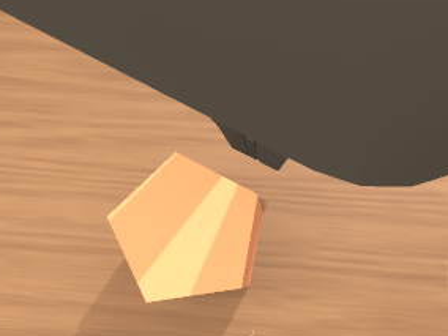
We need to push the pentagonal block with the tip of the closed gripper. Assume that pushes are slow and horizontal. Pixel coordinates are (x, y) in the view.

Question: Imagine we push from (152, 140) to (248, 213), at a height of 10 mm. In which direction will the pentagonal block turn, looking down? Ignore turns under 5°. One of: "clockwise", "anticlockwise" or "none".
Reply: clockwise

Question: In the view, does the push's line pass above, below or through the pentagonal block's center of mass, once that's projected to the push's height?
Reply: Above it

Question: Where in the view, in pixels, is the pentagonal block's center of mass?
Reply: (197, 235)

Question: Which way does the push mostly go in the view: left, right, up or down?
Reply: right
